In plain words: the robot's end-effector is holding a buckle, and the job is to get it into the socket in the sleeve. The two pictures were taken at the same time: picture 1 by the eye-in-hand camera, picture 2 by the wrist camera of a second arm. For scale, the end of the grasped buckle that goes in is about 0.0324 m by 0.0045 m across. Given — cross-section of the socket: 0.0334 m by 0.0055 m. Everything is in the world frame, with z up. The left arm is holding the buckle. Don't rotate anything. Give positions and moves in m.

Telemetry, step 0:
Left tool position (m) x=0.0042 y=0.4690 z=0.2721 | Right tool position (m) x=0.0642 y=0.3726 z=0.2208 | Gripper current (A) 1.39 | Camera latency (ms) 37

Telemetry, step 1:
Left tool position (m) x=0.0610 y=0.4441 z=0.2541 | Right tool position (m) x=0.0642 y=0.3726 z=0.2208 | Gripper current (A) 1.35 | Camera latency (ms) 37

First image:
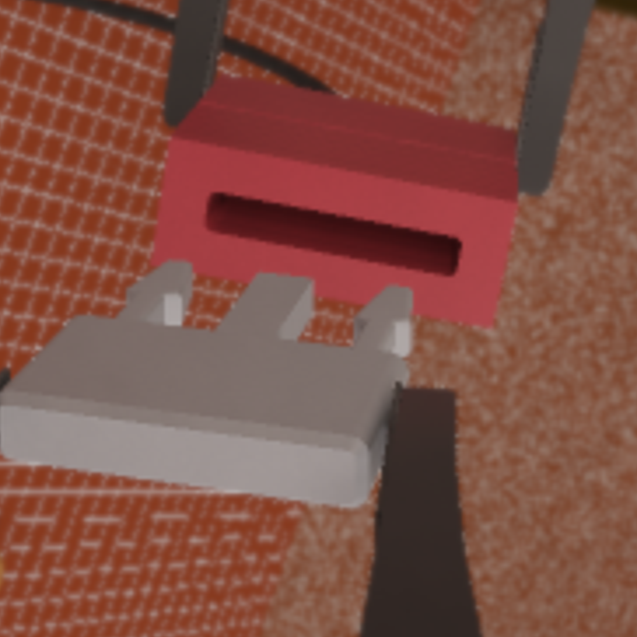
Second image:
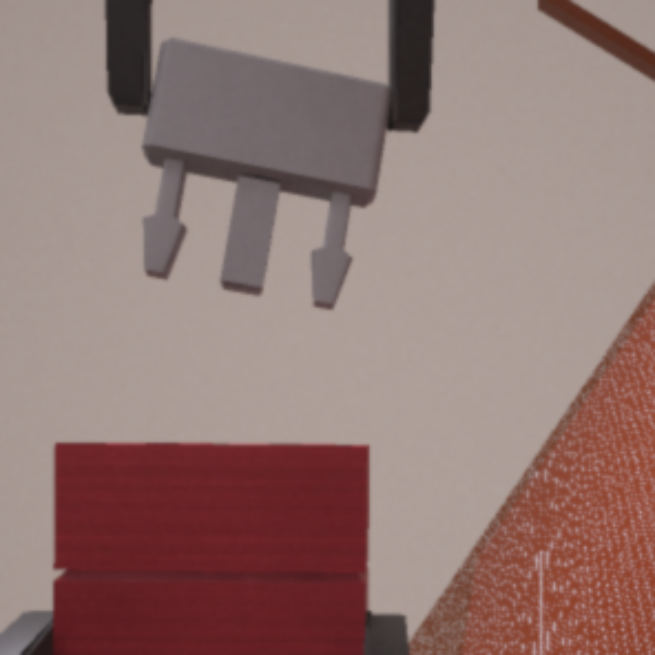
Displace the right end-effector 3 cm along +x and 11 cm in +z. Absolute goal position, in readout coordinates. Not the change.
x=0.0942 y=0.3726 z=0.3308
